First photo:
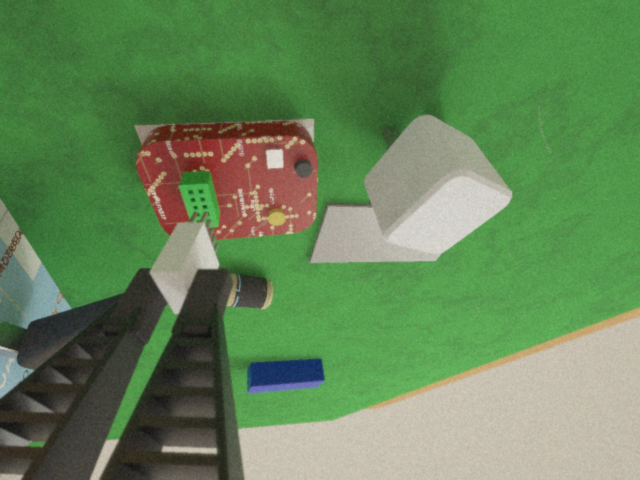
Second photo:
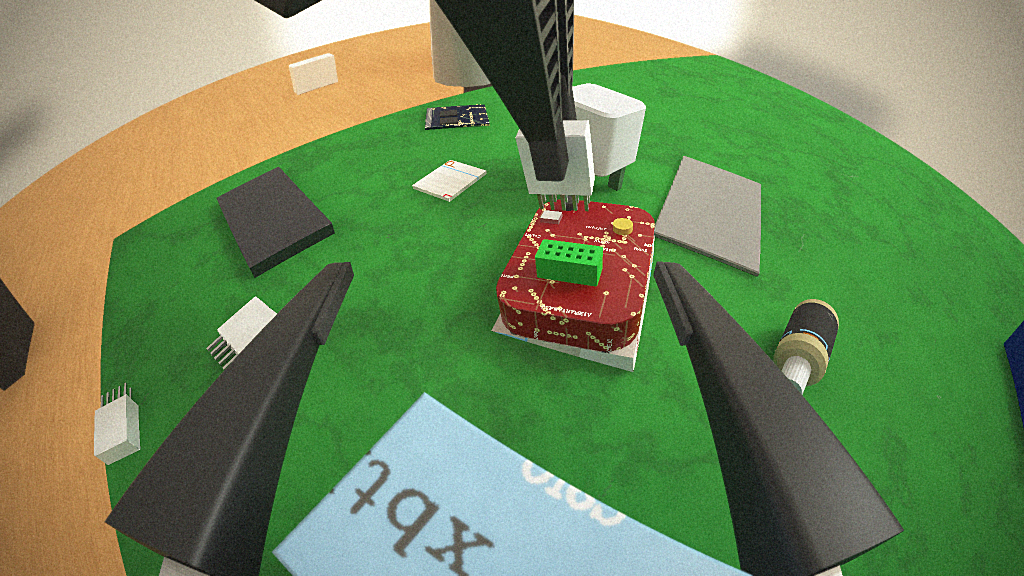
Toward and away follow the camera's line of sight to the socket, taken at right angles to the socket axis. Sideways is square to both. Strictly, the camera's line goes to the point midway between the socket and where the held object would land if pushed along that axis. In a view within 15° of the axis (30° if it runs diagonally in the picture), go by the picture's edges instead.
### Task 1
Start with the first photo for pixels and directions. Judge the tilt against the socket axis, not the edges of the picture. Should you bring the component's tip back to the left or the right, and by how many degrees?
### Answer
The left, 11°
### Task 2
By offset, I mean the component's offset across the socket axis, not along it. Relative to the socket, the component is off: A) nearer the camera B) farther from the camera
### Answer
A
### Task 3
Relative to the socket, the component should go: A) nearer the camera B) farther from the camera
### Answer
B
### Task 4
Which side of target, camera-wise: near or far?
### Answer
Near.
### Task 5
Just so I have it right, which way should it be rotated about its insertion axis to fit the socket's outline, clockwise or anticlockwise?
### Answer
Clockwise
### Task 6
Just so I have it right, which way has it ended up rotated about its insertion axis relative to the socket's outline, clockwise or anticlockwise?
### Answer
Anticlockwise
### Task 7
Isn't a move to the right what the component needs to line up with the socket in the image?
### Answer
No
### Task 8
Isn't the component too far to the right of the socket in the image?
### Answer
Yes
